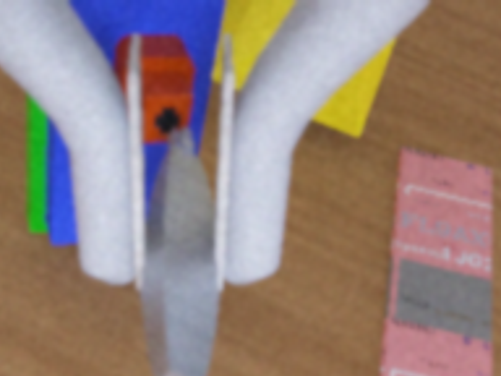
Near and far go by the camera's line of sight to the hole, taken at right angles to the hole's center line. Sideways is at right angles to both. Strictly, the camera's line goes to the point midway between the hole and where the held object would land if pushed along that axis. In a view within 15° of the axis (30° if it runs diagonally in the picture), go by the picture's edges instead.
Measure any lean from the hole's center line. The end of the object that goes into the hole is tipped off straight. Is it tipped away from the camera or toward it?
away
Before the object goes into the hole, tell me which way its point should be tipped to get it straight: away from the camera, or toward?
Toward
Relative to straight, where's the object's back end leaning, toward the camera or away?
It's leaning toward the camera.
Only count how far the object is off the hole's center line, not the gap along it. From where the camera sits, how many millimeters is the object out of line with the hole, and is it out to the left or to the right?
0.9 mm, to the right
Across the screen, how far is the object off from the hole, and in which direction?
0.9 mm to the right
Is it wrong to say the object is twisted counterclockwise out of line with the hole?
Yes
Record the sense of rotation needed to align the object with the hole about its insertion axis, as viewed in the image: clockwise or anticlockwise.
anticlockwise
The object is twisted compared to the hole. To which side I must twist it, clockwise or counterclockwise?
Counterclockwise
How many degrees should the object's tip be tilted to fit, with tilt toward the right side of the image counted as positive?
-12°
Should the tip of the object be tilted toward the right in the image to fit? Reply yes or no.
no
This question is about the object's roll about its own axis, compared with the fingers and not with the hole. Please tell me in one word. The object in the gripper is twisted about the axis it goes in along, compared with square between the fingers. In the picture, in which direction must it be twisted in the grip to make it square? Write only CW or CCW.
CCW
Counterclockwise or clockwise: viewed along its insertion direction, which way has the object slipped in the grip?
It has slipped clockwise in the grip.
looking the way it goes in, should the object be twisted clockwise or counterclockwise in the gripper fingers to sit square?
counterclockwise
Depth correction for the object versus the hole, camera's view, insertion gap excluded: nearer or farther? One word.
farther
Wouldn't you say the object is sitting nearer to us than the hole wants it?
Yes
